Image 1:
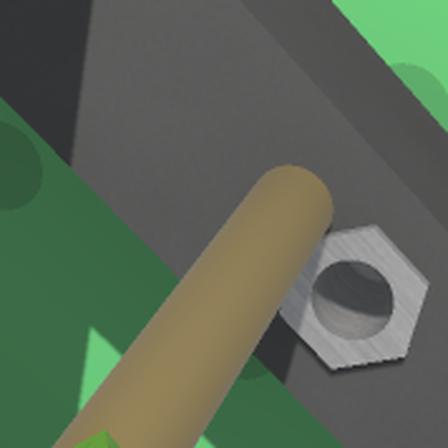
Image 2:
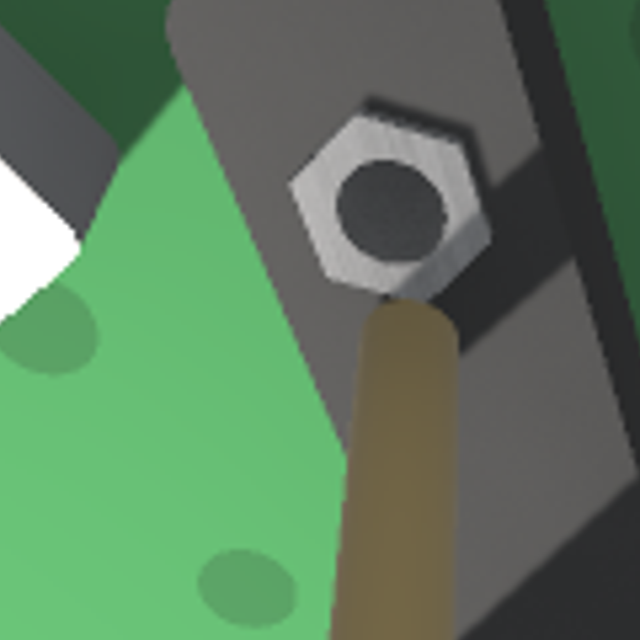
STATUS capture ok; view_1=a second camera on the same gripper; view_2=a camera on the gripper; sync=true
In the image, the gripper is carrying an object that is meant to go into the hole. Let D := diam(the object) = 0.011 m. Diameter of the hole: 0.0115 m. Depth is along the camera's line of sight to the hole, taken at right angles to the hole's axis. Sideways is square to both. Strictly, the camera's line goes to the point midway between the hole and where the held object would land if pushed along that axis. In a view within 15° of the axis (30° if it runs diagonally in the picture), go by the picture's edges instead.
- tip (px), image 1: (292, 206)
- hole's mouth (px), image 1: (352, 300)
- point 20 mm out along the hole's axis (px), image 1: (325, 355)
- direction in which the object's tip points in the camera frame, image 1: [0.16, -0.54, 0.82]
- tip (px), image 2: (409, 346)
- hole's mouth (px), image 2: (391, 213)
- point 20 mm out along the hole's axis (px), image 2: (372, 305)
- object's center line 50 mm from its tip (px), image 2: (394, 605)
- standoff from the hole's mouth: 1 mm
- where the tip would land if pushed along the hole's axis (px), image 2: (410, 343)
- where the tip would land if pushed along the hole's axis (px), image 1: (293, 204)
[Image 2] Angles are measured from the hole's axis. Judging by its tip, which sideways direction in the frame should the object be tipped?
Right
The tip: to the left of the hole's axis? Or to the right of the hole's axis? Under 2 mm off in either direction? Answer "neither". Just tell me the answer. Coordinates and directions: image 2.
right
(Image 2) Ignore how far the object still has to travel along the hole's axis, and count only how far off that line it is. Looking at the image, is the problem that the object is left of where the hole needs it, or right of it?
It's right of it.
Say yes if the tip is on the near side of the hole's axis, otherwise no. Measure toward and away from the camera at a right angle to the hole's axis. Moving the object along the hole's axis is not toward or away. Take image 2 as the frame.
no
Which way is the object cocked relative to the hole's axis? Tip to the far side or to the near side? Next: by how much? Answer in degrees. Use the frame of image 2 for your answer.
far side, 3°
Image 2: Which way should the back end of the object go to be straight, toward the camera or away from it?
Away from the camera, by 3°.
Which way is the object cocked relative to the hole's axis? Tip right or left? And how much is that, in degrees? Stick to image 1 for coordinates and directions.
0°
